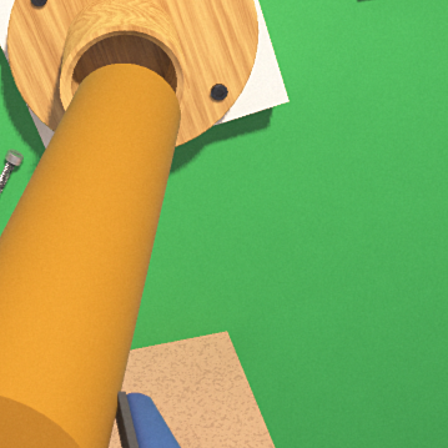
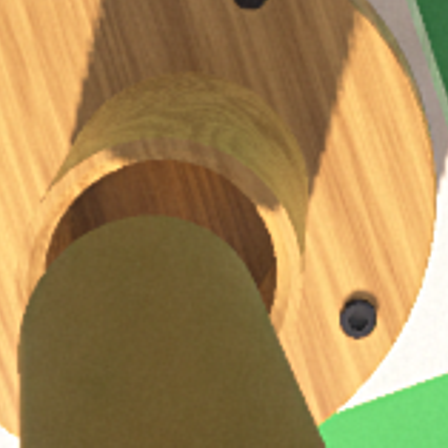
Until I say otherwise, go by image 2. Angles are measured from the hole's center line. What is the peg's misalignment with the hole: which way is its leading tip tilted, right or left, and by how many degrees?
Left, 9 degrees
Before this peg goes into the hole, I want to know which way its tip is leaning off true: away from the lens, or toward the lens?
Away from the lens
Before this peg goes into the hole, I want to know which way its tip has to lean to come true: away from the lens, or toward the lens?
Toward the lens
